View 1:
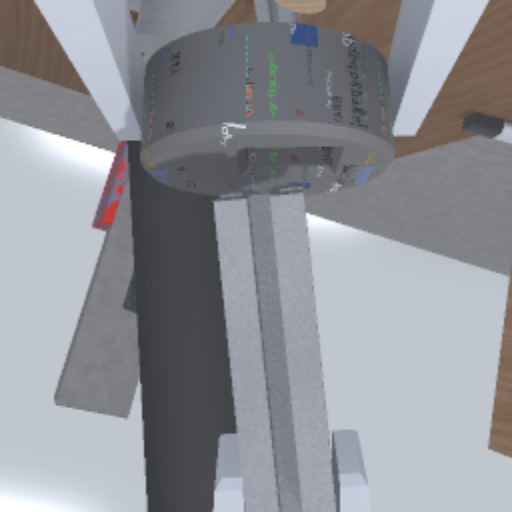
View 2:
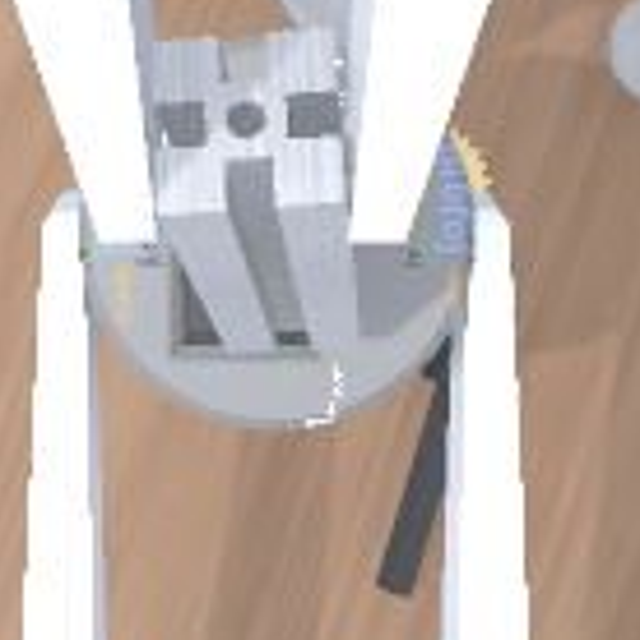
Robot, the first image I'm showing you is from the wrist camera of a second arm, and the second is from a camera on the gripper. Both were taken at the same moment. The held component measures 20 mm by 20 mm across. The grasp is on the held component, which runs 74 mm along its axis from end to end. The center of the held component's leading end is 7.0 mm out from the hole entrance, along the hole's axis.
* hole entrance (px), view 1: [288, 162]
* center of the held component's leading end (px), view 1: [261, 192]
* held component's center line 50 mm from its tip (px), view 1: [282, 403]
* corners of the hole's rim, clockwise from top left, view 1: [244, 150], [335, 149], [327, 172], [247, 174]
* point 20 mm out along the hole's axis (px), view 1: [291, 246]
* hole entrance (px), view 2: [246, 283]
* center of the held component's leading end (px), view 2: [290, 285]
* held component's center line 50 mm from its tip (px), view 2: [264, 187]
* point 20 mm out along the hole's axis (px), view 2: [245, 297]
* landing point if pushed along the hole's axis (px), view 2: [289, 280]
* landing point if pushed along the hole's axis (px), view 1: [260, 163]

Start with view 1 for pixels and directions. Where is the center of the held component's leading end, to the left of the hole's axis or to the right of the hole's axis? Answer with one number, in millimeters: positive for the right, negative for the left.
-6.8

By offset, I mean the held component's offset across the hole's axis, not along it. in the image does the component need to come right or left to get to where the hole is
right

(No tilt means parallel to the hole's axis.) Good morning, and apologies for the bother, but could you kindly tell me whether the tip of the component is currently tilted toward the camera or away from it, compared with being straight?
Toward

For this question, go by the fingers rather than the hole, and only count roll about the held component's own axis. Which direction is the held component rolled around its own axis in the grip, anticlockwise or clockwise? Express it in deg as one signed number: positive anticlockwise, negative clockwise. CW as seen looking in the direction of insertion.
3

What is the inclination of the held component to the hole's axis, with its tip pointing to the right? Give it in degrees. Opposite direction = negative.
-5

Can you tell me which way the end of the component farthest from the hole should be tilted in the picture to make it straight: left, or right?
Left

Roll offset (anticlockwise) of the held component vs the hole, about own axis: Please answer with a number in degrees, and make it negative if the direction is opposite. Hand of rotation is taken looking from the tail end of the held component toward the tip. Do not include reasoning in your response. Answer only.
4

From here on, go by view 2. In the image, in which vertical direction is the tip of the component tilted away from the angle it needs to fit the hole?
Down

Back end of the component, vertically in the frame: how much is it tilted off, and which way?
20°, up
